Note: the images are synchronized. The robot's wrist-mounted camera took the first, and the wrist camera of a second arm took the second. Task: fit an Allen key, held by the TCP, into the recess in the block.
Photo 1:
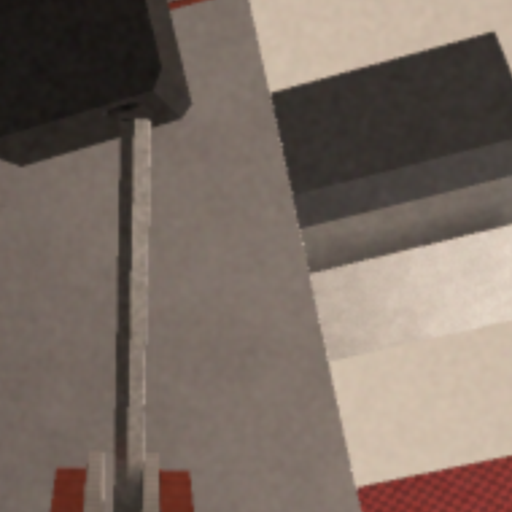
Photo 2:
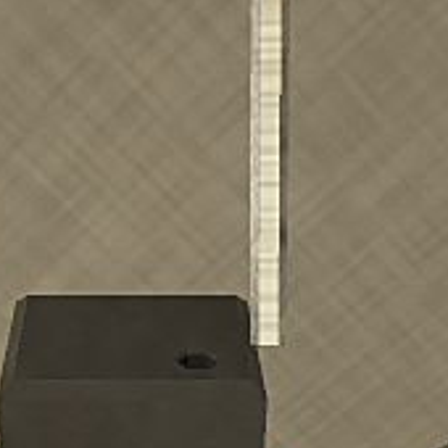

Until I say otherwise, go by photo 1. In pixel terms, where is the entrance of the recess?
(121, 109)
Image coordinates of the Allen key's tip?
(135, 119)
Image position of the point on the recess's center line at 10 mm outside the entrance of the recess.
(145, 203)
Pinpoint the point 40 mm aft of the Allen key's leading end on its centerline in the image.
(128, 510)
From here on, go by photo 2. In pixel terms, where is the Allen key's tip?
(268, 345)
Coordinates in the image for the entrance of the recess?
(198, 359)
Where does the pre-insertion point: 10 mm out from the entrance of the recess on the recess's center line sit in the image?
(201, 264)
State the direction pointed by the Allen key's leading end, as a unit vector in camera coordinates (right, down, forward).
[0.02, 0.96, 0.27]
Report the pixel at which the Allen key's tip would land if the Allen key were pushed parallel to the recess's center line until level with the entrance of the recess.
(266, 368)
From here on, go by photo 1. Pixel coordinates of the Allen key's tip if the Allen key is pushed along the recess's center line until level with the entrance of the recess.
(129, 94)
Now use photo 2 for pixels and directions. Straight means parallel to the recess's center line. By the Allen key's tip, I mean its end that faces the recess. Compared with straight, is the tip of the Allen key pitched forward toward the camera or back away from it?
The tip is pitched forward toward the camera.
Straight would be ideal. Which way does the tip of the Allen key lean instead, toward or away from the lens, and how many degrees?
Toward the lens, 16°
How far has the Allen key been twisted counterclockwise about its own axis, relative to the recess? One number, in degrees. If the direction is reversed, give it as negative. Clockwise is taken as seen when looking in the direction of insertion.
-4
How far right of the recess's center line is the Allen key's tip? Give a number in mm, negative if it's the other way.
7
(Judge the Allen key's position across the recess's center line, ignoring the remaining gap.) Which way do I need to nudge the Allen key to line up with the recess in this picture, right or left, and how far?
Left, 7 mm
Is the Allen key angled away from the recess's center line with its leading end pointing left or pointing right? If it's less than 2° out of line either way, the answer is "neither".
Right
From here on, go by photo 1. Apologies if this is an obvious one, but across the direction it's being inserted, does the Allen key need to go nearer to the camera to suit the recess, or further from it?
further
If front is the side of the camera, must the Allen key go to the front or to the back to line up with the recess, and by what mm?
To the back, 7 mm.
